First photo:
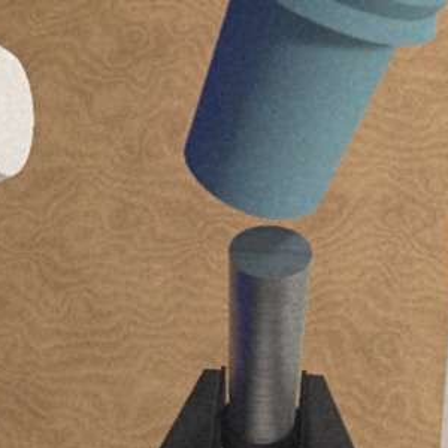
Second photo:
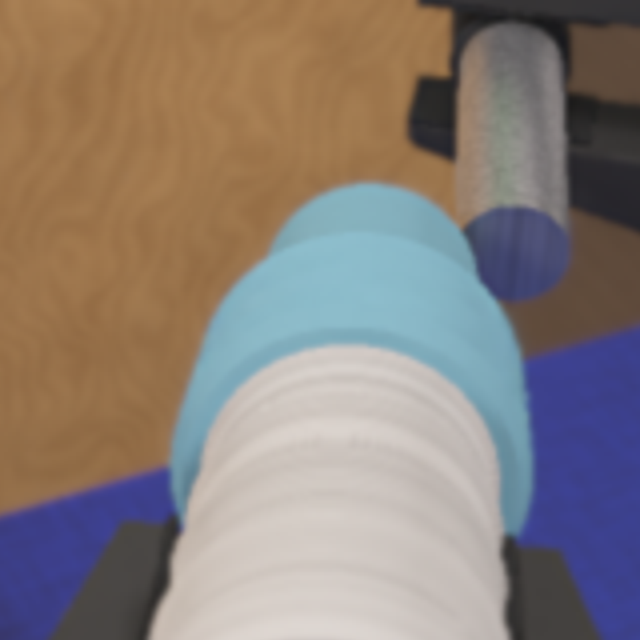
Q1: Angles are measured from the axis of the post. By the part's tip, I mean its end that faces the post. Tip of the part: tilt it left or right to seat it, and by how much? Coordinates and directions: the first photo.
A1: Right by 17°
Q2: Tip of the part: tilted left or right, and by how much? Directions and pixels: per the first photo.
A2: Left by 17°
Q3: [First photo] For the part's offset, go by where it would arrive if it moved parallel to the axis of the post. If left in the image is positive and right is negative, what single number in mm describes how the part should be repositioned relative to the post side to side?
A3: -2.3 mm
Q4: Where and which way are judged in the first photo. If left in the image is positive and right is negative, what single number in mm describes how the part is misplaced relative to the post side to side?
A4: +2.3 mm
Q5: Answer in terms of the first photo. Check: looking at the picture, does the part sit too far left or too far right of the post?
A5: Too far left
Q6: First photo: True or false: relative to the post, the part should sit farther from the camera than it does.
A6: False
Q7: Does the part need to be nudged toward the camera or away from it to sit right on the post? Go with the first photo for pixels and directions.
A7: Toward it
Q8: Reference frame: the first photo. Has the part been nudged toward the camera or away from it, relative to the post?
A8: Away from it
